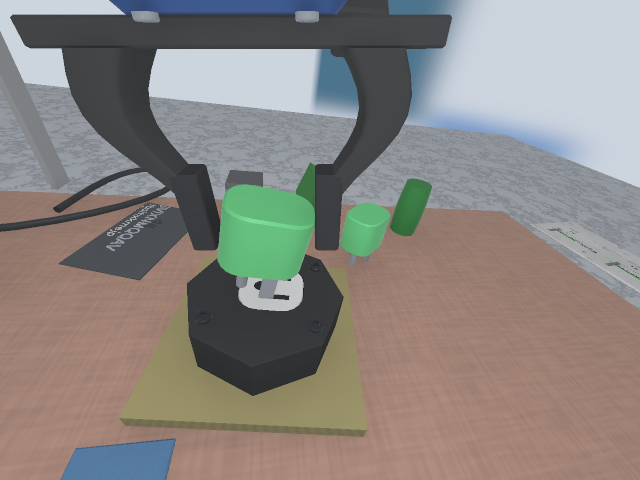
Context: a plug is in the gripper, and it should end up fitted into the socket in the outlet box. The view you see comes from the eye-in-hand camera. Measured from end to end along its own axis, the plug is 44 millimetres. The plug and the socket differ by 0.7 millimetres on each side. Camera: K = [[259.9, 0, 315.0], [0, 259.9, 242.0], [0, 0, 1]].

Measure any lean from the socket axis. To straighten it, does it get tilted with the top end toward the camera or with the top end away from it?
Top away

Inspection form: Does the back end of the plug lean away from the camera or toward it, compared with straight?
The back end leans 2.0° toward the camera.

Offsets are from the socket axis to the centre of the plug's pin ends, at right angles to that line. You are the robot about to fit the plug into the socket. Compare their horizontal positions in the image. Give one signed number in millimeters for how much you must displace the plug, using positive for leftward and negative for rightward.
-8.3 mm

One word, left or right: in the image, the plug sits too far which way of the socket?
left

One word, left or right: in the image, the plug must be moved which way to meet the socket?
right

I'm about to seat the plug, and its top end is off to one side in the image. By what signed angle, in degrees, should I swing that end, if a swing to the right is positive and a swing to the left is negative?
-9.0°

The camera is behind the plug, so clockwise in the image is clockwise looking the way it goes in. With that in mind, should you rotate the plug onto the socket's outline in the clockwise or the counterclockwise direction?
Rotate it in the clockwise direction.

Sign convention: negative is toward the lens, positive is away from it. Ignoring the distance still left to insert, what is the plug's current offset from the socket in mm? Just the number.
-6.3

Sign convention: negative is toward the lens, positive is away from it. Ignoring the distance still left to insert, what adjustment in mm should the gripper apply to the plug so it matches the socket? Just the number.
6.3
